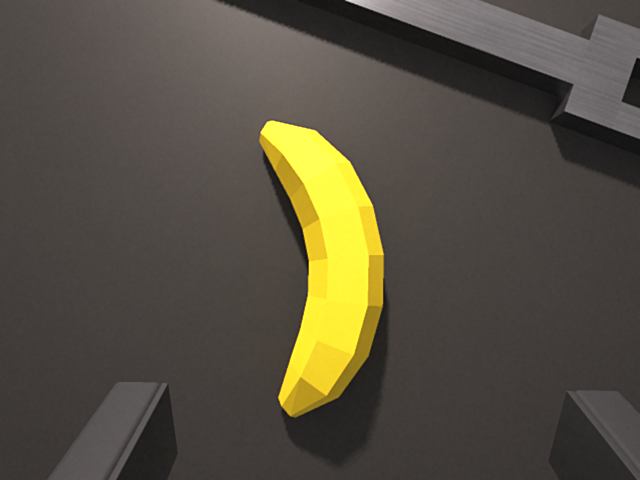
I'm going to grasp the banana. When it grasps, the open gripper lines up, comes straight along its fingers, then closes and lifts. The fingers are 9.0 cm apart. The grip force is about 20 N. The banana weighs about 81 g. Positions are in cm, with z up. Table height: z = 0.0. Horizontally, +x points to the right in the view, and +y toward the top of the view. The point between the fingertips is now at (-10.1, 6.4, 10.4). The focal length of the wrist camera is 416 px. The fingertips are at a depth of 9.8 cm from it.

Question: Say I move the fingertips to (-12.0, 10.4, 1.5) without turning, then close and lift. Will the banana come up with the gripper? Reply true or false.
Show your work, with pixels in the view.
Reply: Open fingertips: (206, 261) and (403, 264)
Their height above the table: 1.5 cm
Way in: clear.
The fingers overlap it by 2.1 cm from their tips.
Width at the pads: 3.4 cm
Once gripped, the pads press on it about 5° from head-on.
Weight: about 81 g
Center of mass: (329, 259)
The pads can hold that.
Answer: true
